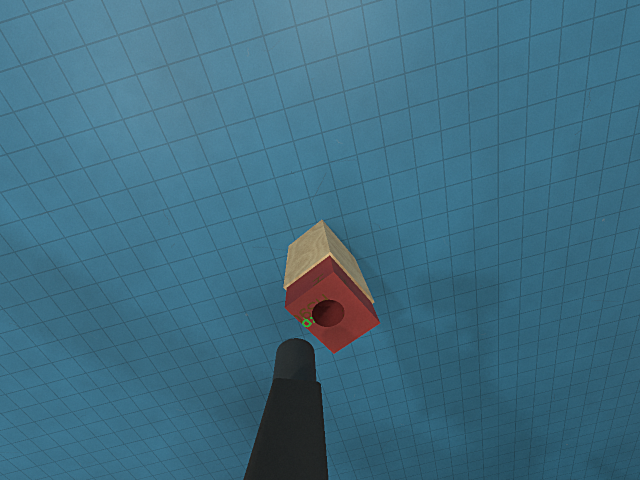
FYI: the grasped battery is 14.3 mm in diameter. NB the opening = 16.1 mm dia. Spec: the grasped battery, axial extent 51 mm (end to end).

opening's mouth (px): [328, 313]
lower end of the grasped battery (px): [295, 353]
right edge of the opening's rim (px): [344, 312]
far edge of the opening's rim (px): [328, 326]
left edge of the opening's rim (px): [311, 314]
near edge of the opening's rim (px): [327, 299]
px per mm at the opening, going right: 2.0
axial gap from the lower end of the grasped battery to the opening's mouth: 29.0 mm
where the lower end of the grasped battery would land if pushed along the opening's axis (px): [297, 306]

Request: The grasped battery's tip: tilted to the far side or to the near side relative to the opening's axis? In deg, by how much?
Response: 4° to the far side

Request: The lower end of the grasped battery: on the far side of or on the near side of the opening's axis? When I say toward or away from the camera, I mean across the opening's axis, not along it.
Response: near side

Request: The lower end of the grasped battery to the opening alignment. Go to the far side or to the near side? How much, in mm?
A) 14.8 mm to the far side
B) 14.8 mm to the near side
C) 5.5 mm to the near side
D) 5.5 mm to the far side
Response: D
